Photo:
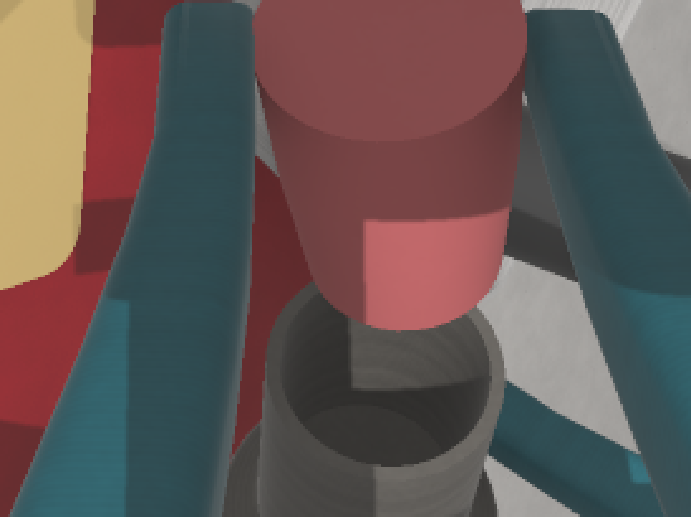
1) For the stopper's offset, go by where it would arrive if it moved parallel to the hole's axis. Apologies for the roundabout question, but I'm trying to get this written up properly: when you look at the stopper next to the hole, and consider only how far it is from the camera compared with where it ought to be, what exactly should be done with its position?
Move it closer to the camera

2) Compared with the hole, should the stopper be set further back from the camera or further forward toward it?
Further forward

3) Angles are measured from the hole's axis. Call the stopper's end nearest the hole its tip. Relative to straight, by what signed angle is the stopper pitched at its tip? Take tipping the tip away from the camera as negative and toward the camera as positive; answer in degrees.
+2°

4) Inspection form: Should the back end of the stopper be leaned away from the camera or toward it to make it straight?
The back end should be leaned 2° toward the camera.

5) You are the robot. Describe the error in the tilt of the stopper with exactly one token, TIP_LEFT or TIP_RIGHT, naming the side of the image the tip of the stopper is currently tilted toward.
TIP_RIGHT

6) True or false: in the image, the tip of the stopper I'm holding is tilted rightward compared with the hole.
True

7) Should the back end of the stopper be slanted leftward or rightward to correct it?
It should be slanted rightward.
